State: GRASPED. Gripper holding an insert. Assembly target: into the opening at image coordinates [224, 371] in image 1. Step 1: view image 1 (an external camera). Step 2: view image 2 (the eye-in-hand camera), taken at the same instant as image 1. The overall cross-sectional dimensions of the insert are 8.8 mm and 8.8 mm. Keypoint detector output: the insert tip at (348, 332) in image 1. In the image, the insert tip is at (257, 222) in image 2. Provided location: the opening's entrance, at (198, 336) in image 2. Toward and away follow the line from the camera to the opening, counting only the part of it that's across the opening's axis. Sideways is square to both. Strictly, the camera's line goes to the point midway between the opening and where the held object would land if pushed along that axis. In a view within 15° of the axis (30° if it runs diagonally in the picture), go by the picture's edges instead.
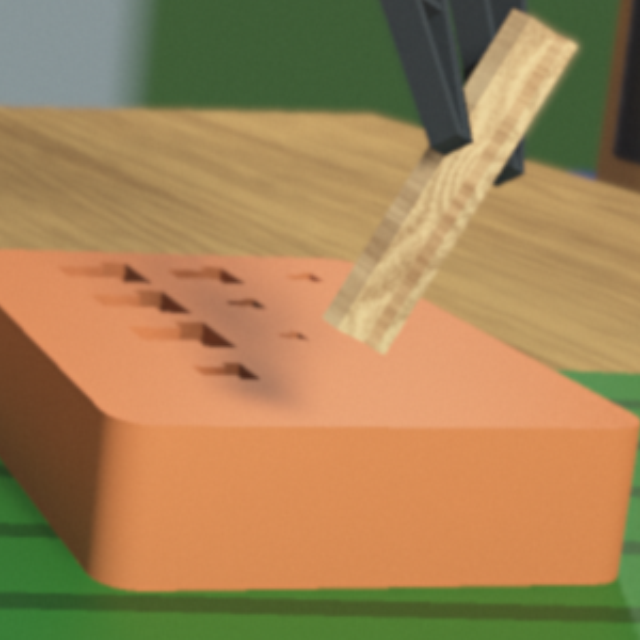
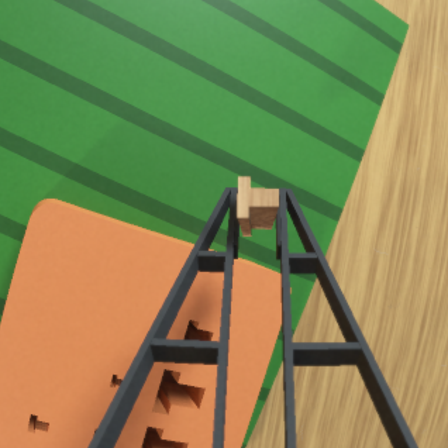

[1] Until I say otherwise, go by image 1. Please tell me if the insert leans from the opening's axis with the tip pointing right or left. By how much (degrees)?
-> Left, 24.3°
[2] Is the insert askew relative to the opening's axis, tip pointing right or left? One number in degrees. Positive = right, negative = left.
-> -24.3
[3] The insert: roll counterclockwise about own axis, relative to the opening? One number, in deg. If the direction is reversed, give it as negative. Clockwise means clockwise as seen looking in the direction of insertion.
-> 15.5
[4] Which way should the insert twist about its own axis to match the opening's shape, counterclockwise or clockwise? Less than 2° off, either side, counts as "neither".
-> Clockwise
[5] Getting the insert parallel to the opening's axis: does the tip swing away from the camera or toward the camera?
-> Away
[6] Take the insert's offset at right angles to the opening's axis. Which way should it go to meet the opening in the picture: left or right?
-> Left
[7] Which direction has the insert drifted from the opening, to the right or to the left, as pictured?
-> It has drifted to the right.
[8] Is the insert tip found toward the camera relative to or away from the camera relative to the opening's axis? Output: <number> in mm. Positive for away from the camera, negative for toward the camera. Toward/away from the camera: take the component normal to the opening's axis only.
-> -40
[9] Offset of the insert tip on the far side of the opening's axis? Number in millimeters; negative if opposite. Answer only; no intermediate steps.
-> -40
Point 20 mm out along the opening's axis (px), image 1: (236, 261)
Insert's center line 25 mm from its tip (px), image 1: (435, 192)
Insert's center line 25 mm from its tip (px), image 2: (258, 213)
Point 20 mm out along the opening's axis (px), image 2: (216, 354)
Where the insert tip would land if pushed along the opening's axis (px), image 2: (235, 217)
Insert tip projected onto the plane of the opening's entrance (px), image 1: (332, 457)
